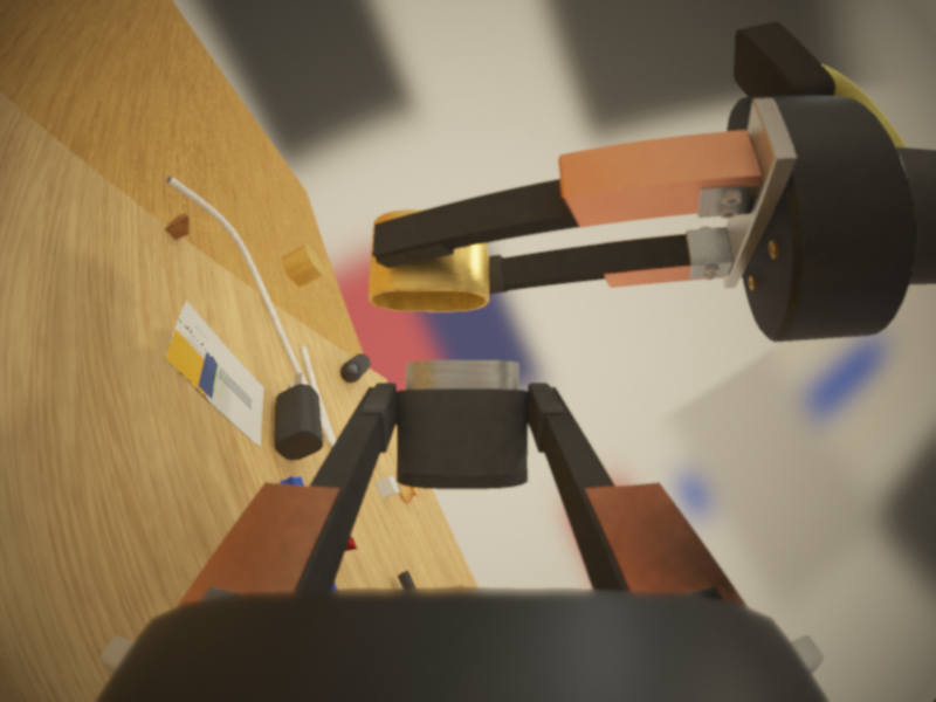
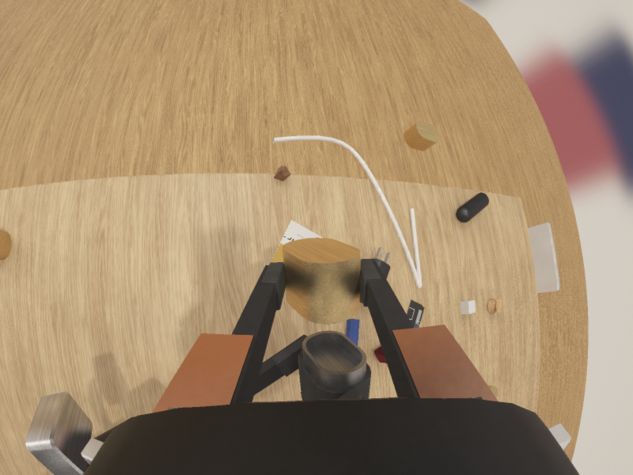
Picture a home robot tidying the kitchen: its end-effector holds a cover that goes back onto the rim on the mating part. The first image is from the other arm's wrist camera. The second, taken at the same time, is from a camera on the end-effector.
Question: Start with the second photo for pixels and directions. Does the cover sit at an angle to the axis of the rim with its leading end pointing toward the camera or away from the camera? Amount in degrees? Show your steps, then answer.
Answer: Leading end at [321, 302]
30 mm back along its center line: [319, 252]
If it were straight, that would be at [319, 252]
The difference has a component of 0.0 px toward the camera
At about 0.57 px/mm, that's 0.0 / 0.57 = 0.0 mm
Its tail end leans asin(0.0 / 30) = 0° that way
Answer: 0°
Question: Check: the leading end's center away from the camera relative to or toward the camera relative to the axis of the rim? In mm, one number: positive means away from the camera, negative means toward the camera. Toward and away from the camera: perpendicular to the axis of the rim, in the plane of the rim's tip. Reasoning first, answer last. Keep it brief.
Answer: The second photo: leading end at [321, 302], rim at [333, 350]
The first photo: leading end at [428, 301], rim at [462, 364]
Let g be the gap along the axis, d the offset away from the second photo's camera, and s the offset to the right in the second photo
s ≈ -6.0 mm
In the second photo it looks 27.0 mm out along the axis: 0.79 g + 0.61 d + 0.01 s = 27.0
In the first photo it looks -13.3 mm across the axis (right is positive): -0.88 d + 0.48 s = -13.3
Solving: g = 25.1 mm, d = 11.8 mm
Answer: +11.8
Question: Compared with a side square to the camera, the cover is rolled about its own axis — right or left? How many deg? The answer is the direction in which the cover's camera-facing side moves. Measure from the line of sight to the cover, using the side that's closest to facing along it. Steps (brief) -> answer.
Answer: Across its leading end, its midline runs from [295, 310] to [345, 295]
Square to the camera, that would run from [292, 303] to [350, 301]
So it's rolled about 29° right
Answer: Right, 29°
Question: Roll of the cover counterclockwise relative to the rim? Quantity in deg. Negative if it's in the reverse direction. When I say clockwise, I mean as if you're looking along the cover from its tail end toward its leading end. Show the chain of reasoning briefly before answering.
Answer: Across its leading end, its midline runs from [295, 310] to [345, 295]
Matched to the rim, that would run from [294, 310] to [345, 295]
So it's rolled about 2° counterclockwise
Answer: +2
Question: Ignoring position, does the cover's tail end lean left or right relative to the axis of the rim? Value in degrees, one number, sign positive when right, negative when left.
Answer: 0
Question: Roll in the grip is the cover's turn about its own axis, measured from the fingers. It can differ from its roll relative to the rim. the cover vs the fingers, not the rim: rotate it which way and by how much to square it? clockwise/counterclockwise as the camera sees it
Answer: clockwise, 29°
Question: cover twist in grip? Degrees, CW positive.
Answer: -29°
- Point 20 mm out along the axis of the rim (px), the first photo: [462, 313]
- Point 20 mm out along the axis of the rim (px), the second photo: [332, 321]
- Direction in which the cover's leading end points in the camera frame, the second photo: [0.04, 0.96, 0.26]
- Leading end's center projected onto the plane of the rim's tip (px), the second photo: [322, 338]
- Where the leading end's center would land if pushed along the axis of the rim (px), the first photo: [427, 364]
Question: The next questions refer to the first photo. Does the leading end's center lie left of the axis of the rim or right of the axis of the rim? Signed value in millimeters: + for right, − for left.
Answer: -13.2
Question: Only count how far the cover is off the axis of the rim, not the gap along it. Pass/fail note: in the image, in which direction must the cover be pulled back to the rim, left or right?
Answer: Right
